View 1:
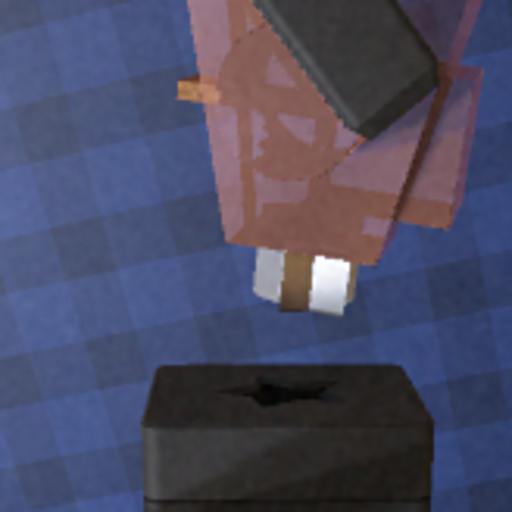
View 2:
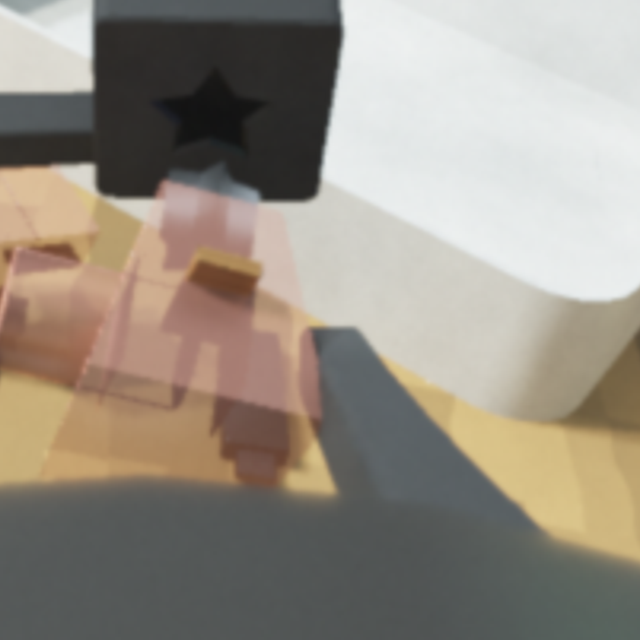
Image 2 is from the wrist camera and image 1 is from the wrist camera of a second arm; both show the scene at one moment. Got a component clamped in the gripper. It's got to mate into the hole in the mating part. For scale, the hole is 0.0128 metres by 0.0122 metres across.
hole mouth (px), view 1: (283, 390)
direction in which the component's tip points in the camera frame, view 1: [-0.11, 0.89, 0.43]
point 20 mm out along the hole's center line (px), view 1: (284, 196)
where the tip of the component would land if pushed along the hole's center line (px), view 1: (304, 391)
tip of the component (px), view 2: (210, 188)
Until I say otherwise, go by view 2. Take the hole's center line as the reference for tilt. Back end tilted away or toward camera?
away
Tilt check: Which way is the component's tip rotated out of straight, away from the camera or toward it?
The tip is rotated 6° toward the camera.
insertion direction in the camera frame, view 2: [0.01, -0.80, 0.60]
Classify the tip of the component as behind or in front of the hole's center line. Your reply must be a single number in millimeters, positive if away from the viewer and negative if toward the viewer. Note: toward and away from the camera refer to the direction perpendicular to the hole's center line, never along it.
2.2
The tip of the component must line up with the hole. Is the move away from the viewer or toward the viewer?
toward
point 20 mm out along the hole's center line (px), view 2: (214, 245)
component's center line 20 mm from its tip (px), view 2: (190, 335)
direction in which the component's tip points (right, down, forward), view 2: [0.13, -0.85, 0.51]
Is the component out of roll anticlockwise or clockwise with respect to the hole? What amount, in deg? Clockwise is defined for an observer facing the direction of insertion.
14° clockwise
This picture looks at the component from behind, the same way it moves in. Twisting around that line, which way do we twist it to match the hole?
Counterclockwise.
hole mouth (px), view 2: (212, 118)
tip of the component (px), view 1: (305, 302)
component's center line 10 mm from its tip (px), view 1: (316, 205)
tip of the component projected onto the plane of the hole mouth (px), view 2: (209, 131)
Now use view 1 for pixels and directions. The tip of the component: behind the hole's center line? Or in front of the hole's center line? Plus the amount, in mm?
0.1 mm in front
